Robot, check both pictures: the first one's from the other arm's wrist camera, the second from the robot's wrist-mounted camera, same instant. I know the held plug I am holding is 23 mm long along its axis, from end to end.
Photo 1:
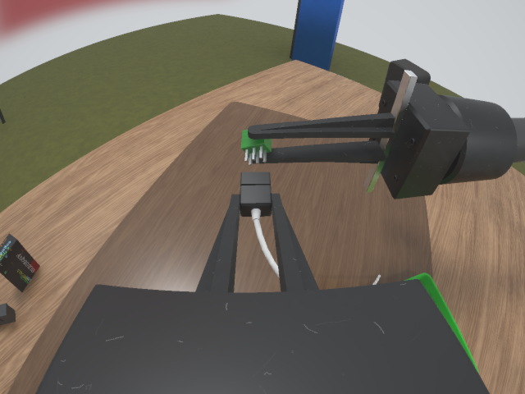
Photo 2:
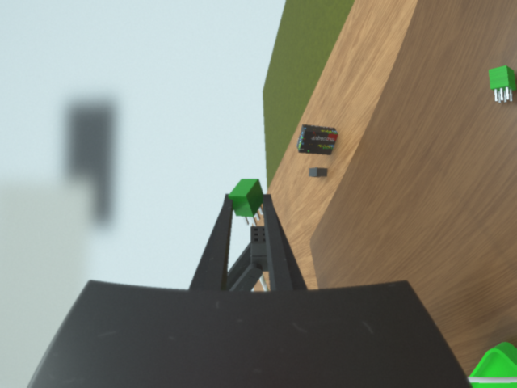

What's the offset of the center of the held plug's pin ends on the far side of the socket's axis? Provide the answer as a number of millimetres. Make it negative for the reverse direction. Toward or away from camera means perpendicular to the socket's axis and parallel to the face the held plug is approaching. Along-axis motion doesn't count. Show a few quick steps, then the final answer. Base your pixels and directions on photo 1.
Photo 1: tip at (255, 161), socket at (255, 179)
Photo 2: tip at (255, 218), socket at (260, 234)
Let g be the gap along the axis, d the offset away from photo 1's camera, and s the offset to the right in photo 1
s ≈ 0.2 mm
In photo 1 it looks 10.8 mm out along the axis: 0.74 g - 0.68 d = 10.8
In photo 2 it looks -3.7 mm across the axis (right is positive): 1.0 d + 0.06 s = -3.7
Solving: g = 11.2 mm, d = -3.7 mm
Answer: -3.7
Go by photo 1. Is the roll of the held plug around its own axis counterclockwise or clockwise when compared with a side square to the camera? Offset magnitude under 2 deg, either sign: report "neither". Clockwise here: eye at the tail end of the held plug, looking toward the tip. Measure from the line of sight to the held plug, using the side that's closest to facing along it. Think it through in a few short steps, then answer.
Across its tip, its midline runs from (247, 163) to (264, 159)
Square to the camera, that would run from (246, 161) to (264, 162)
So it's rolled about 29° clockwise
Answer: clockwise
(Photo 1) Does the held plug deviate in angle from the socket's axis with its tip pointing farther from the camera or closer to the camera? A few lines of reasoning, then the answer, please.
Tip at (255, 161)
10 mm back along its center line: (256, 148)
If it were straight, that would be at (255, 150)
The difference has a component of 3.3 px closer to the camera
At about 1.17 px/mm, that's 3.3 / 1.17 = 2.8 mm
Its tail end leans asin(2.8 / 10) = 16° that way, so its tip points farther from the camera
Answer: farther
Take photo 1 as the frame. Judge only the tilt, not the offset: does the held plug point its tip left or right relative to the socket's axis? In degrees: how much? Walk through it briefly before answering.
Tip at (255, 161)
10 mm back along its center line: (256, 148)
If it were straight, that would be at (255, 150)
The difference has a component of 0.9 px right
At about 1.56 px/mm, that's 0.9 / 1.56 = 0.6 mm
Its tail end leans asin(0.6 / 10) = 3° that way, so its tip points left
Answer: left, 3 deg
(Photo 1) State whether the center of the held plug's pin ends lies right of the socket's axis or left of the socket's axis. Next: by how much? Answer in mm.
right, 0.2 mm
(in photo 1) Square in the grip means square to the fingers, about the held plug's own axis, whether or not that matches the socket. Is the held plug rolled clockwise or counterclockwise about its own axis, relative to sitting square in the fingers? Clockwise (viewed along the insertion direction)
clockwise
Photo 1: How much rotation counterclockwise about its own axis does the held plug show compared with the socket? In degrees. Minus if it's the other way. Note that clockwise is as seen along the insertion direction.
-26
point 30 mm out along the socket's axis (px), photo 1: (255, 146)
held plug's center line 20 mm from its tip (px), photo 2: (244, 190)
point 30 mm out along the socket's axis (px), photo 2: (262, 190)
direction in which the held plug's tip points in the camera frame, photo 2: [0.26, 0.82, 0.51]
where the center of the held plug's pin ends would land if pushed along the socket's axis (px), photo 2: (254, 234)
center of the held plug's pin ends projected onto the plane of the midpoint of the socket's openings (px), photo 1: (255, 174)
